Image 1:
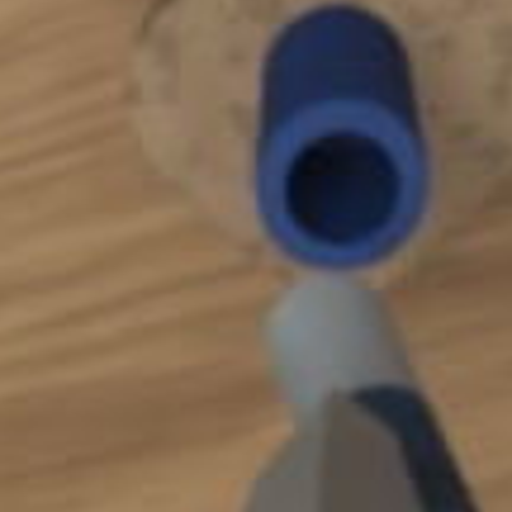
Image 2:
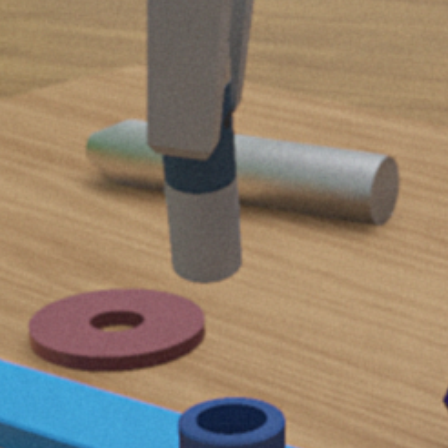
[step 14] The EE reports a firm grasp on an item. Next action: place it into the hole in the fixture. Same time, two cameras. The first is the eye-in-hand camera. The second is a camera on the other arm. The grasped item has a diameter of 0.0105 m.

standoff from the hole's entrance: 25 mm
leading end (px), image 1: (325, 325)
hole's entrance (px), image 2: (231, 418)
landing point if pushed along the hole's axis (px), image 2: (212, 418)
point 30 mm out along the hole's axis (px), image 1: (349, 323)
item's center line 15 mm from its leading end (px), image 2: (200, 180)
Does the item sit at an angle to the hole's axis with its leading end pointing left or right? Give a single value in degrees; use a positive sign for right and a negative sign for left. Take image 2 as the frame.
2
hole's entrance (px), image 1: (341, 189)
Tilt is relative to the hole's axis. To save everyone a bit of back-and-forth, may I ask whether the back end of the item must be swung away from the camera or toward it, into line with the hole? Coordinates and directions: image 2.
Away
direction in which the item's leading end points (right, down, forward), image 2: [0.02, 0.81, 0.59]
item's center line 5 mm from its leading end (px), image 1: (338, 359)
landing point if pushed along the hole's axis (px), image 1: (322, 213)
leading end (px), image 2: (207, 264)
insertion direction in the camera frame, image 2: [0.01, 0.94, 0.35]
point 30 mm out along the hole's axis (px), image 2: (226, 234)
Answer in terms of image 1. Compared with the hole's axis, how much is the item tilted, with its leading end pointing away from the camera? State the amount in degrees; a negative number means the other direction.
-10
